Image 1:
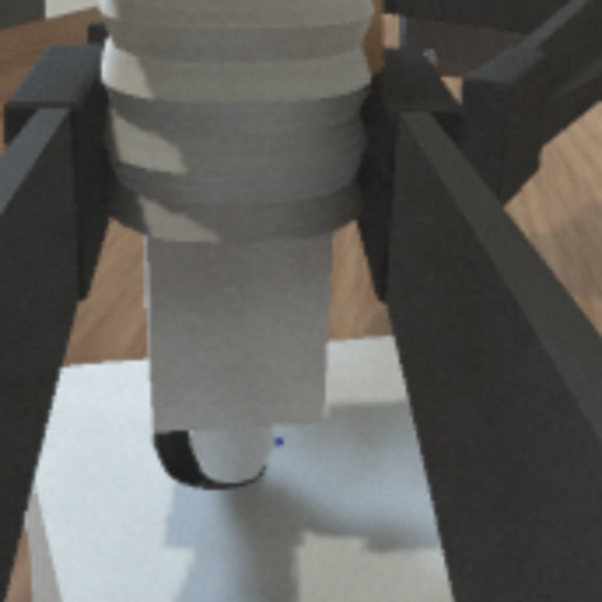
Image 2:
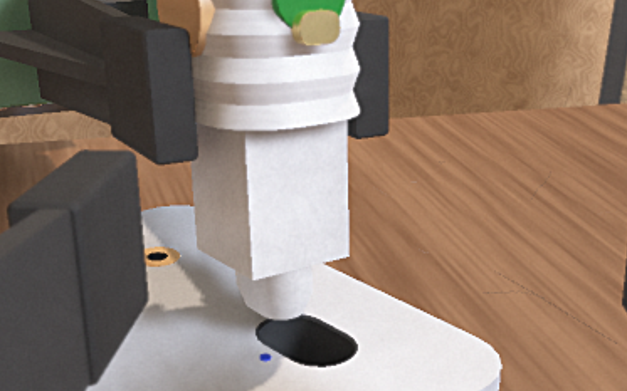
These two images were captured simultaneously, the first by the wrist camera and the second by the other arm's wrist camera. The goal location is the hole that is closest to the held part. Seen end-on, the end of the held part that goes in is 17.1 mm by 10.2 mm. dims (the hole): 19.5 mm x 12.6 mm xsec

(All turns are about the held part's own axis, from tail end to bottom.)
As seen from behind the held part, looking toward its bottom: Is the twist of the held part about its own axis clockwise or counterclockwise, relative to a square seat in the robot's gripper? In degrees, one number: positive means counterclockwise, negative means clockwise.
6

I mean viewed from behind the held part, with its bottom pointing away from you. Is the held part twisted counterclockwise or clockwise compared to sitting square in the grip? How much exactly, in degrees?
6° counterclockwise

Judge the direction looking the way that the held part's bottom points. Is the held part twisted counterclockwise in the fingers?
yes

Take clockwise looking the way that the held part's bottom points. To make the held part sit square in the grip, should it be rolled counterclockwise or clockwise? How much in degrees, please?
6° clockwise
